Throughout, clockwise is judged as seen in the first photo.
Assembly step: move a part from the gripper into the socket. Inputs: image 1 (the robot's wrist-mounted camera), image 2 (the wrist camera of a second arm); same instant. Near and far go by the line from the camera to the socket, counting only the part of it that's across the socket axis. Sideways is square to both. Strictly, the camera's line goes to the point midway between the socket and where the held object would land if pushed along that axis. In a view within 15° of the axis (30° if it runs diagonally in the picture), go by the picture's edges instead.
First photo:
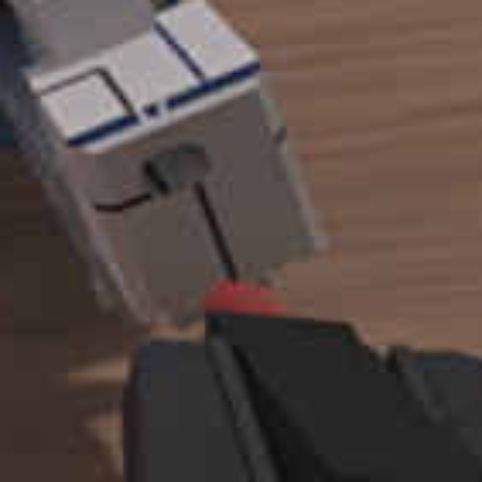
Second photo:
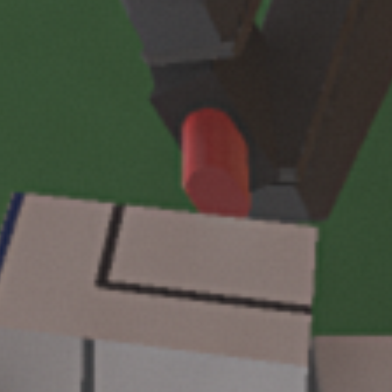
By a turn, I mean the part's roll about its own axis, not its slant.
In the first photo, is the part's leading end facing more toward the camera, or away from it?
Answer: away

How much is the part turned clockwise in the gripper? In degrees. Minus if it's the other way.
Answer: 6
